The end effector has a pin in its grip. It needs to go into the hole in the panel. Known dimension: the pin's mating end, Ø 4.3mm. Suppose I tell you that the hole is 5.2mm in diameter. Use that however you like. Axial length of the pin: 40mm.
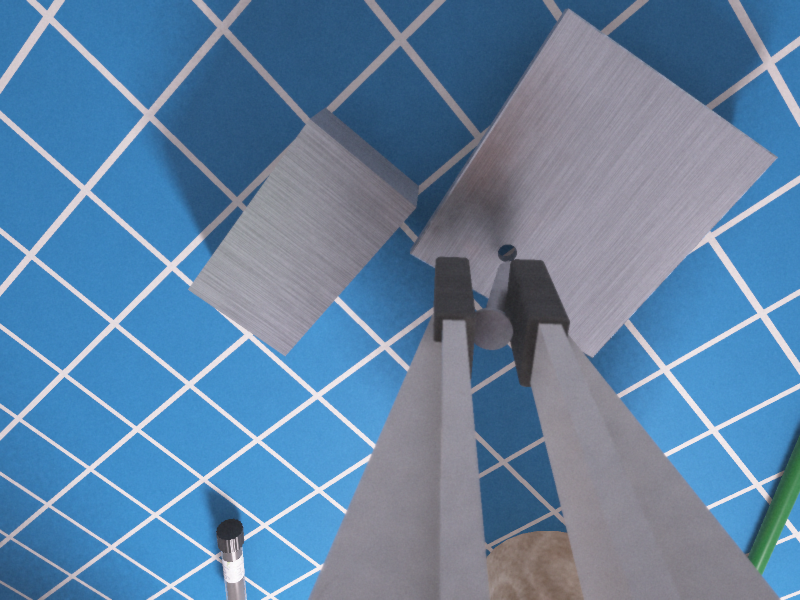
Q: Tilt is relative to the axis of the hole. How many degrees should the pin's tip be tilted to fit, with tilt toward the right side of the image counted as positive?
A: -11°
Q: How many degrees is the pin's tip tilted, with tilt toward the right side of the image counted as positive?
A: 11°
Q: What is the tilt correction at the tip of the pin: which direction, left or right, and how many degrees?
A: Left, 11°
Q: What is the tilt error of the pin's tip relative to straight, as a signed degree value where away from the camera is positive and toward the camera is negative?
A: +5°
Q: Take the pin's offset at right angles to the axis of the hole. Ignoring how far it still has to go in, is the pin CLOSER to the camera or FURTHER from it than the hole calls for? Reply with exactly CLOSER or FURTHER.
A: FURTHER
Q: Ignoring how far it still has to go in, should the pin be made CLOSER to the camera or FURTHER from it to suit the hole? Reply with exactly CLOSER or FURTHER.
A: CLOSER
